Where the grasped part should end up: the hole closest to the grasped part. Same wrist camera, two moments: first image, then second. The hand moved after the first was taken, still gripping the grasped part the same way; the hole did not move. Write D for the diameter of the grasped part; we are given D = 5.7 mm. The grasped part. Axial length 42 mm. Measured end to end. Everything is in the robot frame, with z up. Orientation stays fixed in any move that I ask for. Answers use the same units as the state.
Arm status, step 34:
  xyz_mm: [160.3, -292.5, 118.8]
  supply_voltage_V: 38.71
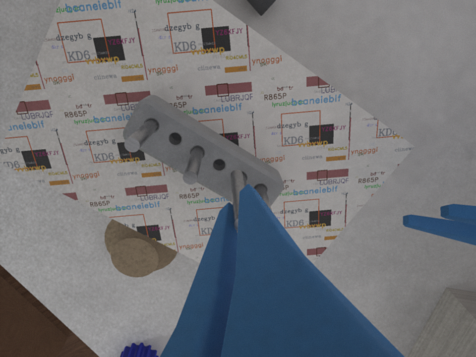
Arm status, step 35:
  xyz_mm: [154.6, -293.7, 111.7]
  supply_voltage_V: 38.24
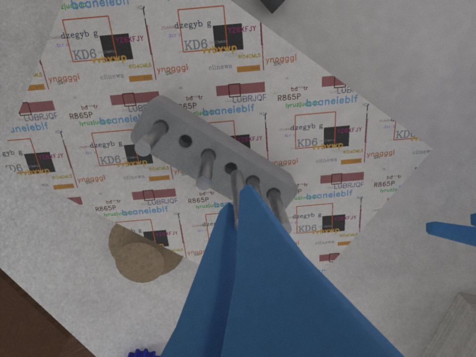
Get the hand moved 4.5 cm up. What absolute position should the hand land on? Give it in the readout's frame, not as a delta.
[154.6, -293.7, 156.7]
